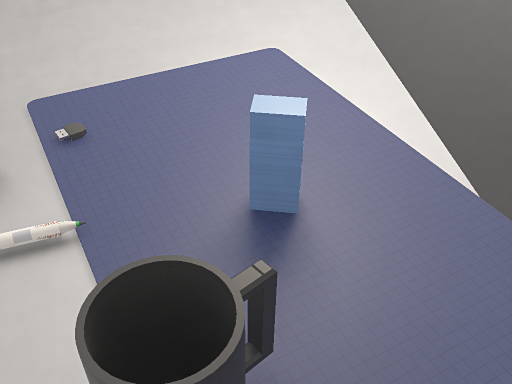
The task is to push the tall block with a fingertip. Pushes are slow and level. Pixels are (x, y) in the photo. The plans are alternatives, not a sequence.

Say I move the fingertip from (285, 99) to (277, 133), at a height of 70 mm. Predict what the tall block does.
It starts to tip over.

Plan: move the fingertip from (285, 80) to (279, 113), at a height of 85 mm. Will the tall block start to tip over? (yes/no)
yes
